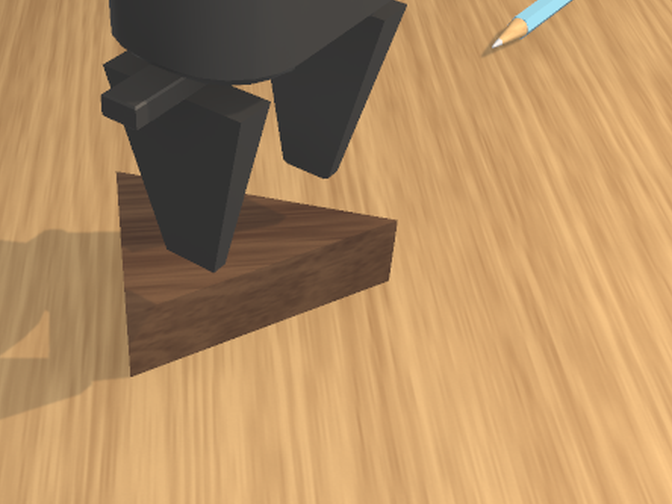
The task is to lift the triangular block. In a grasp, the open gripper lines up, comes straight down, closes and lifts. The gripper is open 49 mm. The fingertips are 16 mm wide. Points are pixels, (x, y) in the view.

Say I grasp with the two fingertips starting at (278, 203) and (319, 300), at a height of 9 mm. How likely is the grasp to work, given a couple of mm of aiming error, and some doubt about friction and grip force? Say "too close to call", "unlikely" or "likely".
likely
